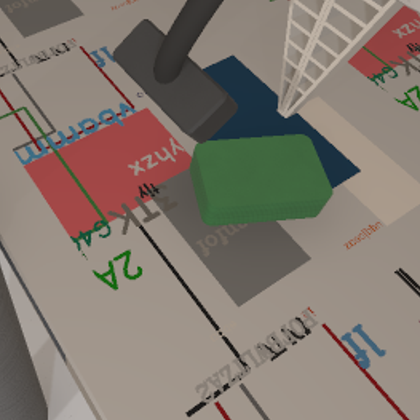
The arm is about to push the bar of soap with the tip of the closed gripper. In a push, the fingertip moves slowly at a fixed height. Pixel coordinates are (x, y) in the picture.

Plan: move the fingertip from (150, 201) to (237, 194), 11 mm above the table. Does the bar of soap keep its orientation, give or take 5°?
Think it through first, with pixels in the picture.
In the picture, it goes mostly right.
The center of mass is at (257, 179).
The push's line passes below the center of mass.
Pushing right, below the center of mass, turns it counterclockwise.
Answer: No.
